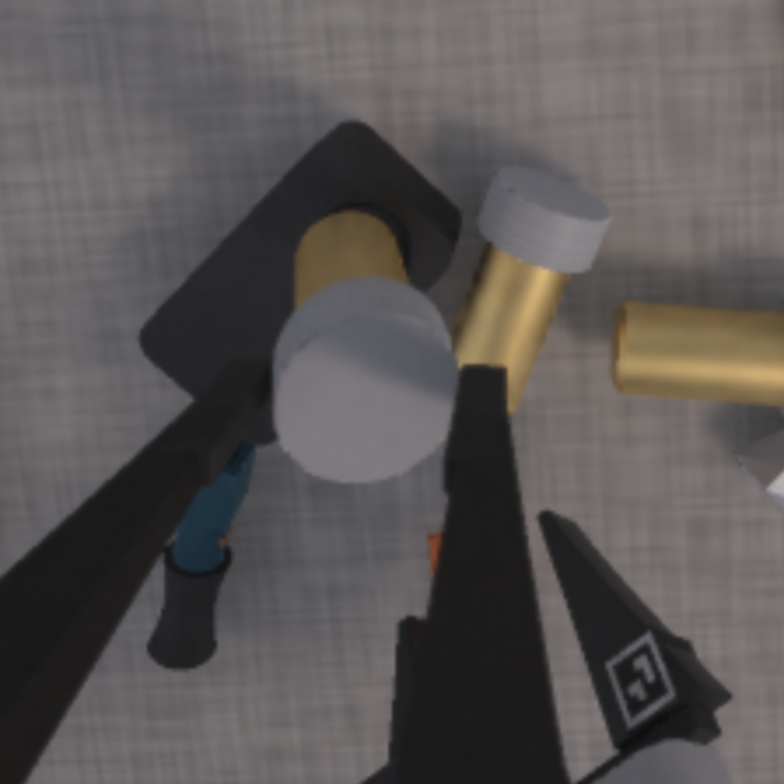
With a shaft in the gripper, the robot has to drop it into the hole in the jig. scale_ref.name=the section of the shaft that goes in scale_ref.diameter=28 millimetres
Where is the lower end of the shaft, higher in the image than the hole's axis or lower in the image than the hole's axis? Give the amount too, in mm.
higher, 4.4 mm
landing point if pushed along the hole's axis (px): x=358, y=239
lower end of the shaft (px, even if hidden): x=347, y=256
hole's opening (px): x=360, y=253
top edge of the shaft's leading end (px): x=345, y=216
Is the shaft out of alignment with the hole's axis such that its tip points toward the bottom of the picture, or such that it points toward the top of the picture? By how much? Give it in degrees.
up, 3°
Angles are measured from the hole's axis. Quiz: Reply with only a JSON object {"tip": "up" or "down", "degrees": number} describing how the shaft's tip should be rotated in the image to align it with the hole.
{"tip": "down", "degrees": 3}
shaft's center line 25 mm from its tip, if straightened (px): x=323, y=293
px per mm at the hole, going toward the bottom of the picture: 3.2
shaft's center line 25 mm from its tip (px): x=353, y=296
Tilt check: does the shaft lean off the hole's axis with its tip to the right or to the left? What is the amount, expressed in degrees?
left, 17°
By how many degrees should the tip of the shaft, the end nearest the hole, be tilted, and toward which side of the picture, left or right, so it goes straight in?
17° to the right
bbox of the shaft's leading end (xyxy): [303, 216, 390, 296]
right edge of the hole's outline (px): x=408, y=254
